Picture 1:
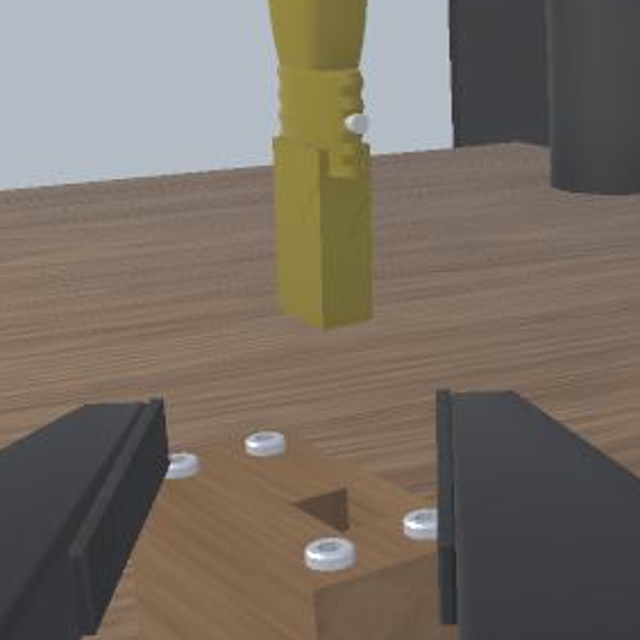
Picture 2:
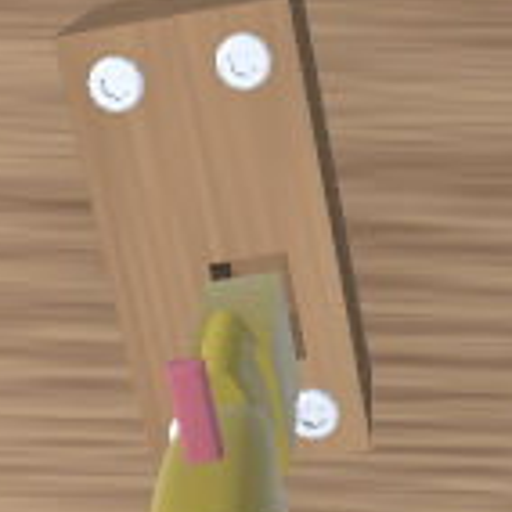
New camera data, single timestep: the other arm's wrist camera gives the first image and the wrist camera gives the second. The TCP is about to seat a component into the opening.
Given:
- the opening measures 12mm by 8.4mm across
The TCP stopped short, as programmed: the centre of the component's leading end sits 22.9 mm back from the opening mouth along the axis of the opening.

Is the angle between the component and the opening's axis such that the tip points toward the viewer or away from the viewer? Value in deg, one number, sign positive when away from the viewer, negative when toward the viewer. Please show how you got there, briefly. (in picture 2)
If it were straight, the component would be seen about 17° from end-on
It's seen about 21° from end-on
Its rear end leans 21 - 17 = 4° away from the viewer, so its tip points toward the viewer
Answer: -4

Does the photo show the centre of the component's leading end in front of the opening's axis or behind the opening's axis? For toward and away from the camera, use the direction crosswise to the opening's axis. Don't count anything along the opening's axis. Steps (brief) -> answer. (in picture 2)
Picture 2: tip at (253, 327), opening at (258, 311)
Picture 1: tip at (325, 315), opening at (344, 508)
Let g be the gap along the axis, d the offset away from picture 2's camera, and s the offset to the right in picture 2
s ≈ -0.1 mm
In picture 2 it looks 1.5 mm out along the axis: 0.28 g + 0.96 d = 1.5
In picture 1 it looks 23.2 mm out along the axis: 0.93 g - 0.36 d + 0.05 s = 23.2
Solving: g = 23.0 mm, d = -5.1 mm
Answer: in front

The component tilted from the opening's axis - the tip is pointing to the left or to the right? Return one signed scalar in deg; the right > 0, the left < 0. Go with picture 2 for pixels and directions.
-1
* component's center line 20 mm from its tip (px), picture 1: (320, 150)
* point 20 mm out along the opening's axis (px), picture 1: (334, 349)
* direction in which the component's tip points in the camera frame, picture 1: [0.00, 0.95, 0.30]
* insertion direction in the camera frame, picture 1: [0.04, 0.97, 0.25]
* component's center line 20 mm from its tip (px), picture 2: (241, 413)
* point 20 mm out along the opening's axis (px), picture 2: (246, 370)
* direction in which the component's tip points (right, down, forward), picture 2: [-0.01, -0.42, 0.91]
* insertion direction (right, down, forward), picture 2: [0.00, -0.36, 0.93]
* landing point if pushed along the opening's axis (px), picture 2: (266, 265)
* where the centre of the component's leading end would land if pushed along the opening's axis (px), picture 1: (336, 494)
